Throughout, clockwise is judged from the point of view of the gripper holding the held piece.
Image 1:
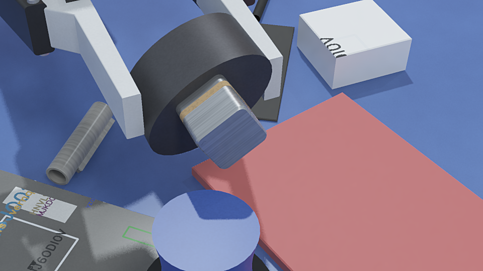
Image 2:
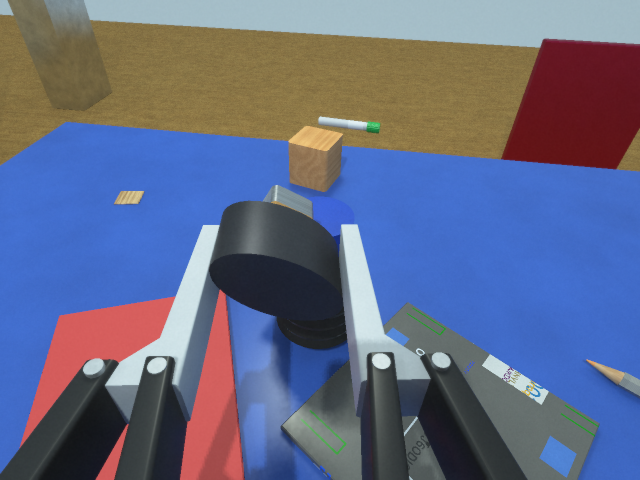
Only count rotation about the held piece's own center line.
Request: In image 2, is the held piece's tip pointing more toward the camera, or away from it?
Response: away

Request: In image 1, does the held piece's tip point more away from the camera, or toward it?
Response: toward

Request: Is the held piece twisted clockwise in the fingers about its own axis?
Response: yes

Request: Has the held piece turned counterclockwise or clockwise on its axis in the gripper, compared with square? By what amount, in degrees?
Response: clockwise, 31°
